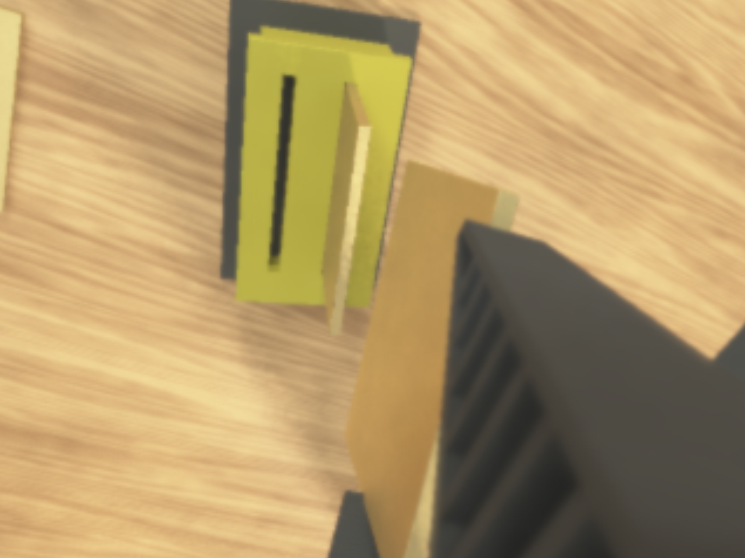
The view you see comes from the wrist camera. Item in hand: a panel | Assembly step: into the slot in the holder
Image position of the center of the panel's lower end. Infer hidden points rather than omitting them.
(380, 304)
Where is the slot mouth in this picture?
(281, 181)
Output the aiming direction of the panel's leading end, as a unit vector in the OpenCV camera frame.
[-0.24, -0.26, 0.93]
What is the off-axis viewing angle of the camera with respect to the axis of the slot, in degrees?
24.4°
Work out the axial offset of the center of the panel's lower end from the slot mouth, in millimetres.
75.9 mm
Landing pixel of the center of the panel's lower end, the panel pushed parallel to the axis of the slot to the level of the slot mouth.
(349, 170)
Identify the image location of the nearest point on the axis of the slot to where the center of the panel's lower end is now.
(286, 321)
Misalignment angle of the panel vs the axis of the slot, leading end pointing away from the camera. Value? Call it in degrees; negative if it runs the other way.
18.3
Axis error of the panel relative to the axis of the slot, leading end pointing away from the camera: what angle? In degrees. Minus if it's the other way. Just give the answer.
18.3
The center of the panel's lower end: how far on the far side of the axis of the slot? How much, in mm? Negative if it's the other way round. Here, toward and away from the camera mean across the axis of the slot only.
-1.2
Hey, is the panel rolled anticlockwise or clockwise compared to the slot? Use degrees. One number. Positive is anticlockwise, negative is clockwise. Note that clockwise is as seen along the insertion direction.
-7.1
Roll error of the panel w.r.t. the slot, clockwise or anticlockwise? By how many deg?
clockwise, 7.1°
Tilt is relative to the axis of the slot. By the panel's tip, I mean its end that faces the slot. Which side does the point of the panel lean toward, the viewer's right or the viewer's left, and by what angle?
The viewer's left, 4.5°
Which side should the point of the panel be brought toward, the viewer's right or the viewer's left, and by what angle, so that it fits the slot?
The viewer's right, 4.5°
